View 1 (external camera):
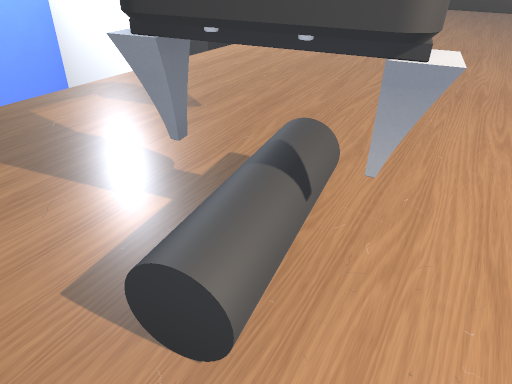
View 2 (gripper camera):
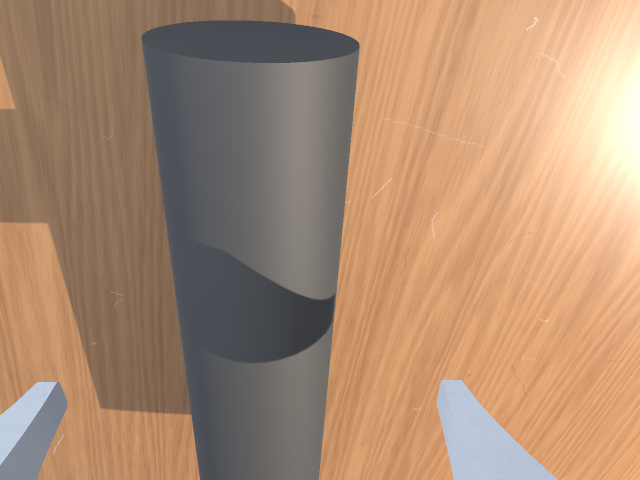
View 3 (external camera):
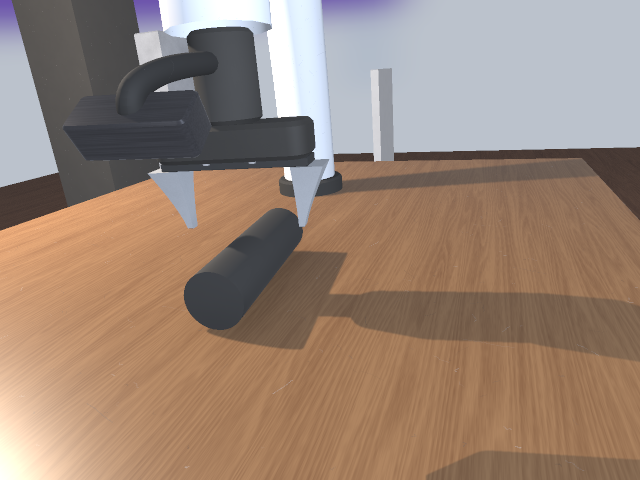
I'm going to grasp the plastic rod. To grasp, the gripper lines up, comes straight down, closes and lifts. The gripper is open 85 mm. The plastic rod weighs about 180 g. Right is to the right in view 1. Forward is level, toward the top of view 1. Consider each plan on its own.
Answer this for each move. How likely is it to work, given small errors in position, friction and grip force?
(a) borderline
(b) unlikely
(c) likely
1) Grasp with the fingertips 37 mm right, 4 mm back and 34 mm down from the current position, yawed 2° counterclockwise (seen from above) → b
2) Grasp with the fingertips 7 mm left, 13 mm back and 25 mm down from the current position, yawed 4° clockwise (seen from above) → c
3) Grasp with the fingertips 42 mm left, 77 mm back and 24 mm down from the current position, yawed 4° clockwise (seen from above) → b
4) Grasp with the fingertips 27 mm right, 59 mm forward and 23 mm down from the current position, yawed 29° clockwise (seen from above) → b
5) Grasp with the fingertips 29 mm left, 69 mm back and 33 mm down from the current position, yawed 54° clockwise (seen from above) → b
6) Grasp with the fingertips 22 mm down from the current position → a
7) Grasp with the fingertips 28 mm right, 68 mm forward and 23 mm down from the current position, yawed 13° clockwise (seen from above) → b
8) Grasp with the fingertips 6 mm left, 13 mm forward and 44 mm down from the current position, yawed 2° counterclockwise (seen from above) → c
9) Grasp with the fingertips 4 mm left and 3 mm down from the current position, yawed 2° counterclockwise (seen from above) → b
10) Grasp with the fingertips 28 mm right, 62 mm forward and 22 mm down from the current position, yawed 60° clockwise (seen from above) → b
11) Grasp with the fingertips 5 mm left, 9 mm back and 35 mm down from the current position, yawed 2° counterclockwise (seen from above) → c
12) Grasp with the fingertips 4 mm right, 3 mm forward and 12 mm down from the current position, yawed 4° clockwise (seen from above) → b
